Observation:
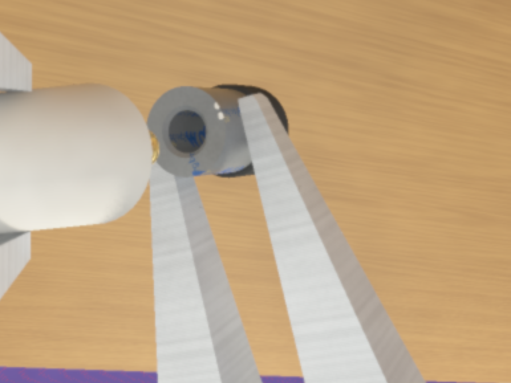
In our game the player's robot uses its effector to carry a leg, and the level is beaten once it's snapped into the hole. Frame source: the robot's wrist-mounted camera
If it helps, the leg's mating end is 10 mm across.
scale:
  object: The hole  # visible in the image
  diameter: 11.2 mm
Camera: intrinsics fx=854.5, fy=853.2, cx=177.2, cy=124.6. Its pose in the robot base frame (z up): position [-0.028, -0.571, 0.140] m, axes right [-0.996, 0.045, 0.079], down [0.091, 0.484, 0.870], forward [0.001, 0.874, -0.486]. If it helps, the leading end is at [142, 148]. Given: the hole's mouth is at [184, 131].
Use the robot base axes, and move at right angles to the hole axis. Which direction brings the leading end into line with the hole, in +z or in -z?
-z

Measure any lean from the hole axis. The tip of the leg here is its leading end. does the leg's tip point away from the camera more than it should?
yes

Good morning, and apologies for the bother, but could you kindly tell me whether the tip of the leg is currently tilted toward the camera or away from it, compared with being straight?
Away

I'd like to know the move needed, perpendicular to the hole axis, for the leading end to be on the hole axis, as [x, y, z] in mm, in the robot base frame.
[-2.1, -2.7, -2.7]

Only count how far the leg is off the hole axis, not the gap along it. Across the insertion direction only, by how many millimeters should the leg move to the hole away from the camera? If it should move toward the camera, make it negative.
-2.2 mm

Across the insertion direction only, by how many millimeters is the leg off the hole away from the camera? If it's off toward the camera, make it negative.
+2.2 mm

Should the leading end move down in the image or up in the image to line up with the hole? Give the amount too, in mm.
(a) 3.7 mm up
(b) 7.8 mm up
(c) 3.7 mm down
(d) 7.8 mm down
a

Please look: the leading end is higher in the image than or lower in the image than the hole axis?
lower

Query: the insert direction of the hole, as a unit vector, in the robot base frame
[-0.49, 0.78, -0.39]

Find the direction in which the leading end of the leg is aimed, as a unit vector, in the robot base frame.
[-0.46, 0.78, -0.42]

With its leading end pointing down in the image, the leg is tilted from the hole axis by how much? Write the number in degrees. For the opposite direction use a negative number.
-2

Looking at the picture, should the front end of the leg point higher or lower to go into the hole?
lower

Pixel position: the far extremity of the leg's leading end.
[125, 148]

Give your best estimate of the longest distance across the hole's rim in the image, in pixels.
43 px

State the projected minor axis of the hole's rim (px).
38 px

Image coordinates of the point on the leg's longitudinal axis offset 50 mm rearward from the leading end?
[9, 161]

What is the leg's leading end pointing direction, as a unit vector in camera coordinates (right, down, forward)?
[0.46, -0.03, 0.89]

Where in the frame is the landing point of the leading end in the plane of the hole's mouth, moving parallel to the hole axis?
[177, 146]
